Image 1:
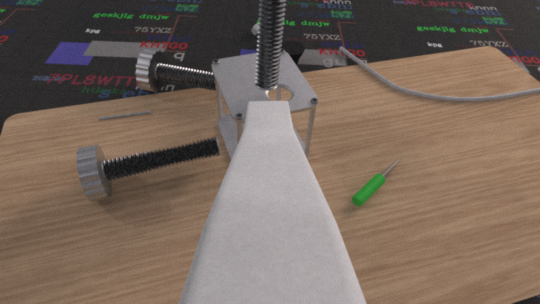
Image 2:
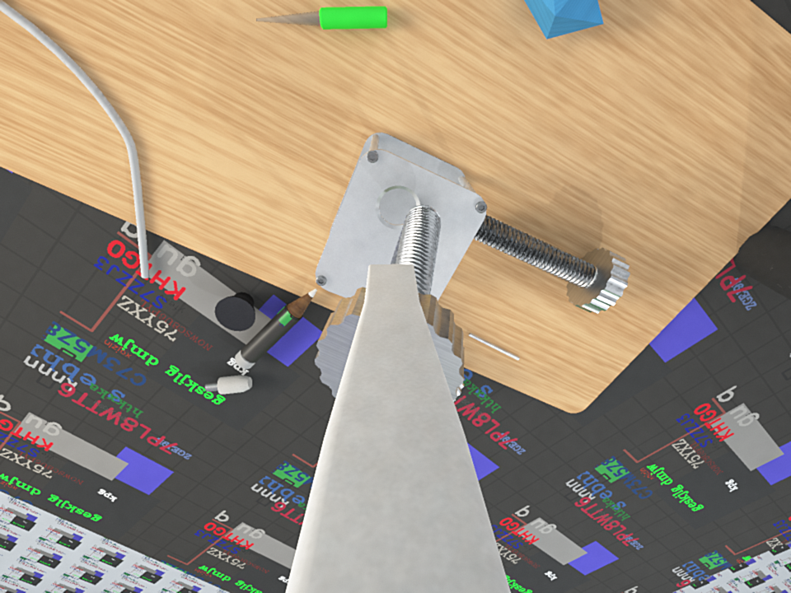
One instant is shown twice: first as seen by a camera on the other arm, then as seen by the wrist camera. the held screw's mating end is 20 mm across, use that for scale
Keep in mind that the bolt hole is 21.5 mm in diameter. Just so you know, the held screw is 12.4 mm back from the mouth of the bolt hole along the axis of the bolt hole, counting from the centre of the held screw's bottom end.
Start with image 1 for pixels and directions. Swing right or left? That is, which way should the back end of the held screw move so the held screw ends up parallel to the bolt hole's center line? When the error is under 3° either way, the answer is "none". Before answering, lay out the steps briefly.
Tip at [266, 85]
50 mm back along its center line: [270, 25]
If it were straight, that would be at [267, 31]
The difference has a component of 2.8 px right
At about 1.33 px/mm, that's 2.8 / 1.33 = 2.1 mm
Its back end leans asin(2.1 / 50) = 2° that way, so its tip points left
Answer: none
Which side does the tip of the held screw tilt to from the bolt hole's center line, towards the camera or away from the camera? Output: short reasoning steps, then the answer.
If it were straight, the held screw would be seen about 53° from end-on
It's seen about 64° from end-on
Its back end leans 64 - 53 = 11° away from the camera, so its tip points towards the camera
Answer: towards
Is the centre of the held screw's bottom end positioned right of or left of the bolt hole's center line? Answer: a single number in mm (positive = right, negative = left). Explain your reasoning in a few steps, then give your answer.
Tip at [266, 85], bolt hole at [279, 92]
Gap along the axis ≈ 12.4 mm
Pushed straight in, it lands at [265, 97]
Its miss has a component of 14.0 px left
Scale that way ≈ 1.14 px/mm
Offset = 14.0 / 1.14 = 12.3 mm
Answer: -12.3
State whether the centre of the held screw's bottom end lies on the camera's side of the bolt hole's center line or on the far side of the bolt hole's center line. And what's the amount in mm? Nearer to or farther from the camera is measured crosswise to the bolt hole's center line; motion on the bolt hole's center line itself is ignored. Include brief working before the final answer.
Image 1: tip at [266, 85], bolt hole at [279, 92]
Image 2: tip at [423, 221], bolt hole at [397, 208]
Let g be the gap along the axis, d the offset away from image 1's camera, and s the offset to the right in image 1
s ≈ -12.2 mm
In image 1 it looks 5.1 mm out along the axis: 0.79 g + 0.62 d + 0.01 s = 5.1
In image 2 it looks 13.3 mm across the axis (right is positive): -0.77 d - 0.64 s = 13.3
Solving: g = 12.2 mm, d = -7.1 mm
Answer: camera's side, 7.1 mm
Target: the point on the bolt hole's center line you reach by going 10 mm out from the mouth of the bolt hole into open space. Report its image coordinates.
[280, 83]
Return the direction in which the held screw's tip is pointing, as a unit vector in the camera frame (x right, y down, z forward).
[-0.08, 0.80, 0.59]
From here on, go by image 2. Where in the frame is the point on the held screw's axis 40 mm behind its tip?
[415, 256]
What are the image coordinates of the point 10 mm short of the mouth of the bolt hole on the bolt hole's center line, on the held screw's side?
[398, 213]
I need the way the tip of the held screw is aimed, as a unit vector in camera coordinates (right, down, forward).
[0.15, -0.56, 0.82]
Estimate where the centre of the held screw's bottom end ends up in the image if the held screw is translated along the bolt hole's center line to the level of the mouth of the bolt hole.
[421, 214]
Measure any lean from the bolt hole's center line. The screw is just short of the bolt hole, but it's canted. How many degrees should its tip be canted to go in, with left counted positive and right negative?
+11°
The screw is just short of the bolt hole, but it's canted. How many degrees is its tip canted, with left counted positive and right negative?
-11°
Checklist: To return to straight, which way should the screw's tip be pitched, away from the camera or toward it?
The tip should be pitched 4° away from the camera.
